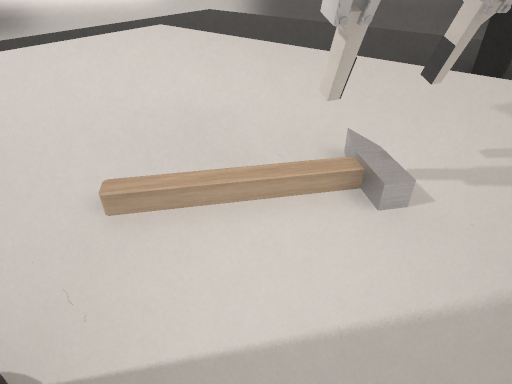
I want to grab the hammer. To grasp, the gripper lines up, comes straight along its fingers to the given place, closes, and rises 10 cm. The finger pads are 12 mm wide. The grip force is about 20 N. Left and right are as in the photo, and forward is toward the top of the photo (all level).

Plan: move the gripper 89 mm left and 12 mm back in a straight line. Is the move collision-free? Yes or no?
Yes
